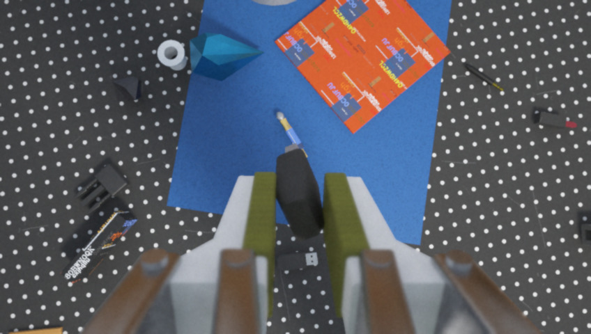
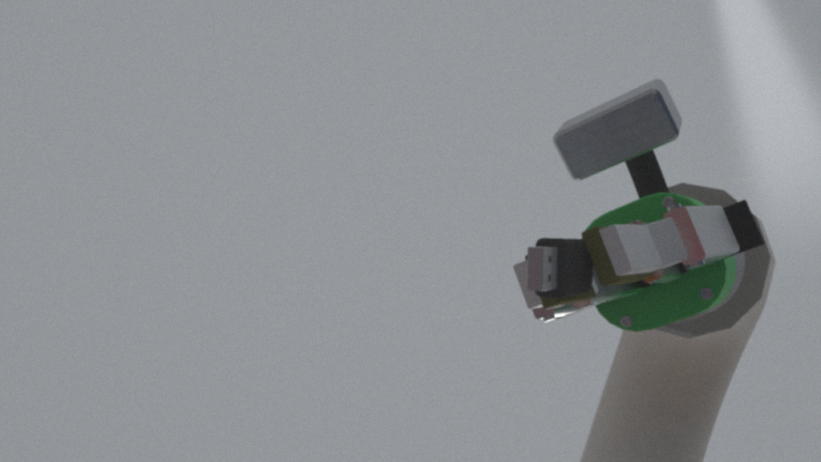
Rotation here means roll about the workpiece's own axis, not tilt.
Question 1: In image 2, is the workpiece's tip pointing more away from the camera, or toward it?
toward
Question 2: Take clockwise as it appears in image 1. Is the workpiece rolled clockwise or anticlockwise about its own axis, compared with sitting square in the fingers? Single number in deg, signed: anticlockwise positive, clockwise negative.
23.2
